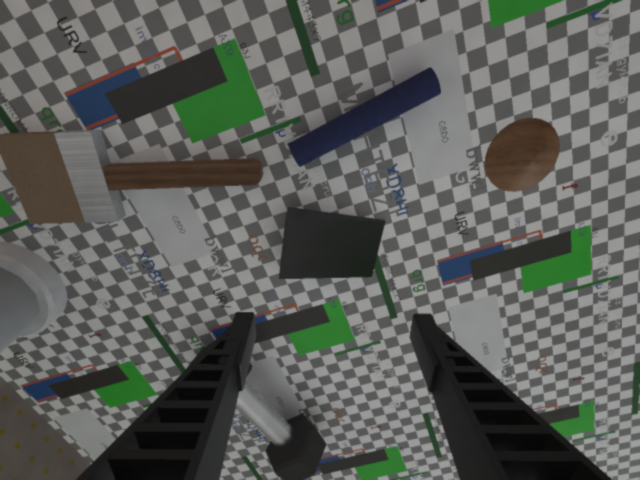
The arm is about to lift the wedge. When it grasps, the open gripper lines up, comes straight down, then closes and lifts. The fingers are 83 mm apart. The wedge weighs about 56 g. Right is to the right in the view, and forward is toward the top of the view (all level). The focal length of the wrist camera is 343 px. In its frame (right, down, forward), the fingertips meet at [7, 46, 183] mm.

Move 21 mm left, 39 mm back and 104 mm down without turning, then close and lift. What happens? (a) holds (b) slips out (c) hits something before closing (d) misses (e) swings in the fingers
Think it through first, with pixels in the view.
Open fingertips: [254, 282] and [351, 283]
Their height above the table: 16 mm
Way in: clear.
The fingers overlap it by 5 mm from their tips.
They meet a corner or a slope.
That's too steep for friction to hold.
Answer: b
